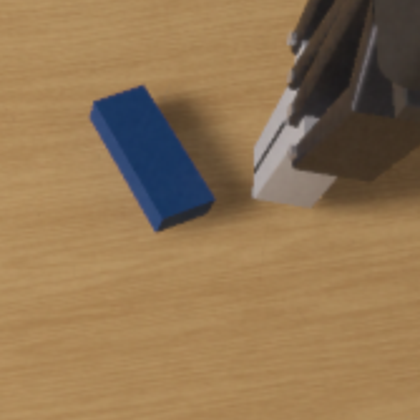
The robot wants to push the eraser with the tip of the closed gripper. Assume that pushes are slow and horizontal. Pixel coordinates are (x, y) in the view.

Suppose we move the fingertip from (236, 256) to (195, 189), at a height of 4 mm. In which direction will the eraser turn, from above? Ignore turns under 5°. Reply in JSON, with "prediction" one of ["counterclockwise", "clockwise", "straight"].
{"prediction": "counterclockwise"}
